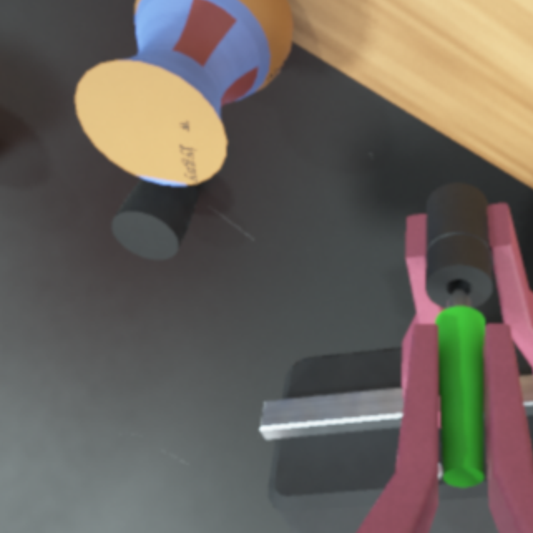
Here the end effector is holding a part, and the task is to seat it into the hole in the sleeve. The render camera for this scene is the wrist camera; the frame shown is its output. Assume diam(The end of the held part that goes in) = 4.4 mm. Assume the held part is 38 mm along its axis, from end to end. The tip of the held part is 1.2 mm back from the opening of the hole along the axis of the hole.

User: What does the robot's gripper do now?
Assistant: It's lined up and straight, so slide it straight in.
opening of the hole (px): (458, 288)
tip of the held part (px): (458, 293)
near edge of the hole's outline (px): (458, 279)
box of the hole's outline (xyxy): [445, 279, 471, 297]
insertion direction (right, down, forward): [0.02, -0.73, 0.68]
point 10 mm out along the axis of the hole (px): (459, 329)
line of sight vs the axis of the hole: 48°
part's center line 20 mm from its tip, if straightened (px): (461, 380)
